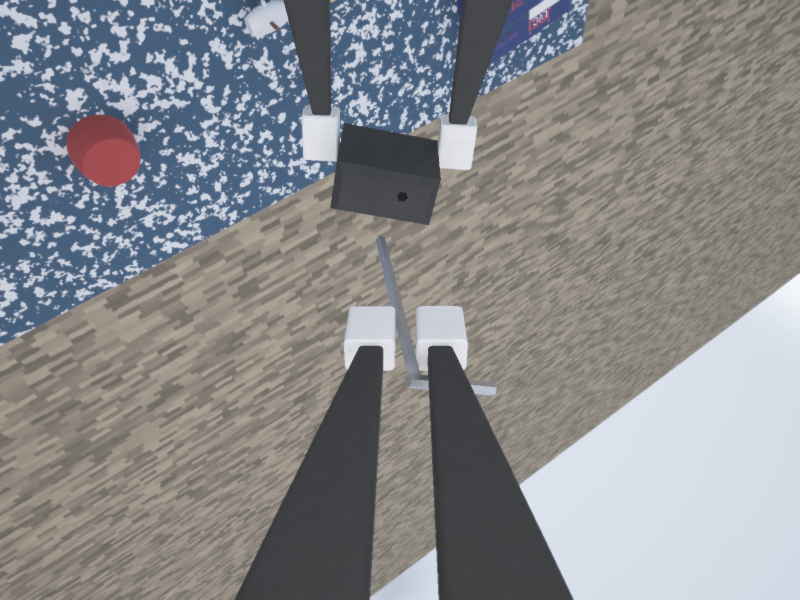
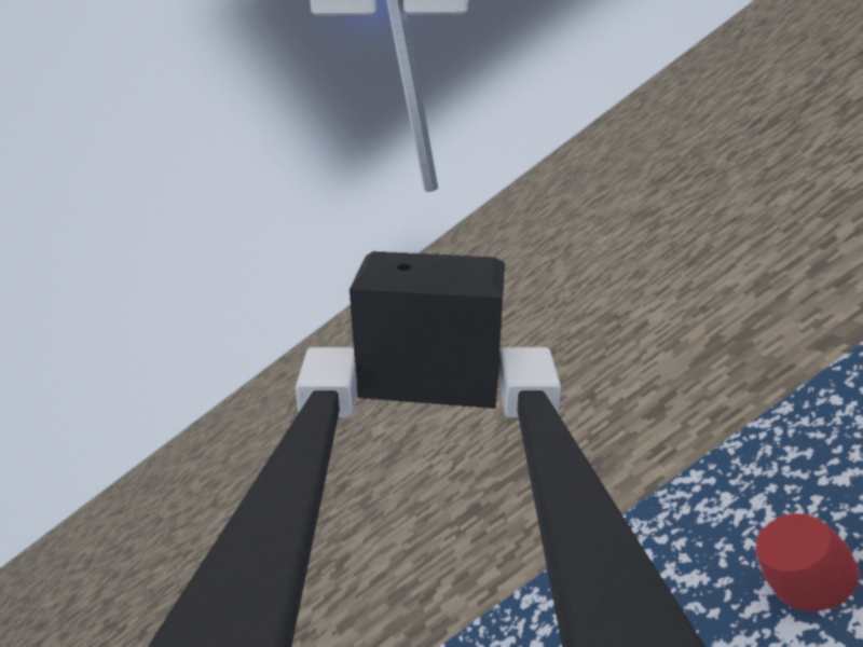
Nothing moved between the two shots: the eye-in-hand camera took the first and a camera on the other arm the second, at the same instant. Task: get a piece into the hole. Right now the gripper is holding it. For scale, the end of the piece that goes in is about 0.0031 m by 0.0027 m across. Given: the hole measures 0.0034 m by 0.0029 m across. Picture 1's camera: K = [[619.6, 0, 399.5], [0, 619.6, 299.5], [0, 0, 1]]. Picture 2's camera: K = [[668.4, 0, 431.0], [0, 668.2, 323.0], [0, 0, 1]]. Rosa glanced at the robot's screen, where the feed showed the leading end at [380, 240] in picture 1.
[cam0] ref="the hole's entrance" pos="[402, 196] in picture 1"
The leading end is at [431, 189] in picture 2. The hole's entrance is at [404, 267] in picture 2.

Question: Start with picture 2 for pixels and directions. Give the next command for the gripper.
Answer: Tilt the piece's tail end 10° to the right, pivoting on its leading end. Twist it 7° anticlockwise, as seen from its tail end. Shift the piece 0.6 cm to the left and 0.6 cm nearer to the camera. Then guide it straight in.
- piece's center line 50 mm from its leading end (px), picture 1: [413, 371]
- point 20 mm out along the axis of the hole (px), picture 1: [401, 234]
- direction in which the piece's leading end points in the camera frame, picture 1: [-0.17, -0.64, 0.75]
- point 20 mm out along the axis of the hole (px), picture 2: [401, 170]
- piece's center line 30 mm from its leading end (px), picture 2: [400, 28]
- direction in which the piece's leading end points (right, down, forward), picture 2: [0.18, 0.85, 0.49]
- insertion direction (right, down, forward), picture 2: [0.01, 0.85, 0.52]
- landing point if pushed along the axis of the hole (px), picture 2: [431, 254]
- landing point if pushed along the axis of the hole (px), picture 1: [382, 214]

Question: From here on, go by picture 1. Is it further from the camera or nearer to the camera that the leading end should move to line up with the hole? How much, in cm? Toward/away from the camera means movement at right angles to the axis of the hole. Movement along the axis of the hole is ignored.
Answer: nearer, 0.6 cm

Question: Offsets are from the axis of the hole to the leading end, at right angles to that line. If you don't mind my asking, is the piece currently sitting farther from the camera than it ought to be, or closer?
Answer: farther
